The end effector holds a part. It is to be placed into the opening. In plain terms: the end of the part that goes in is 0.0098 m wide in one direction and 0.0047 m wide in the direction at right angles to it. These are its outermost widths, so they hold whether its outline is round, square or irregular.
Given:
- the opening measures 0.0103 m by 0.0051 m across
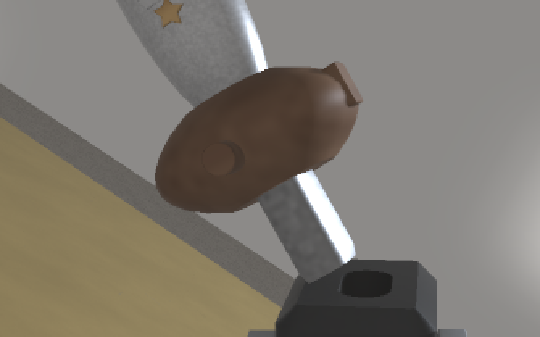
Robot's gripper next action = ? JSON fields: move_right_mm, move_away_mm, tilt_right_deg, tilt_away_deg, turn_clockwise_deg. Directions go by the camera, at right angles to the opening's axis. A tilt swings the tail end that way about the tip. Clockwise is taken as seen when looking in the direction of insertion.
{"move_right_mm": 3.2, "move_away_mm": 3.1, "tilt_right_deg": 30, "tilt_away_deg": -11, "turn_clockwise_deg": -6}
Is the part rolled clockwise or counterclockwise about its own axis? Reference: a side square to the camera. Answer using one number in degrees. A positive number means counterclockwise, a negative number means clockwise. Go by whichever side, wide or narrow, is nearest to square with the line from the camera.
-14.9
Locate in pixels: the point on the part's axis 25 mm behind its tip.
x=204, y=40
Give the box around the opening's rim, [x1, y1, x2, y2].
[337, 270, 392, 297]
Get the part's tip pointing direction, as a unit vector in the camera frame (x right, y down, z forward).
[0.49, 0.87, 0.01]
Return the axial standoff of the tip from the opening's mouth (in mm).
2 mm
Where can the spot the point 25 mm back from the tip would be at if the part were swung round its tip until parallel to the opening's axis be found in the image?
x=335, y=3
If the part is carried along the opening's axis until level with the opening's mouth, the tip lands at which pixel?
x=332, y=291
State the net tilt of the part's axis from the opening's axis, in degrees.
31.9°
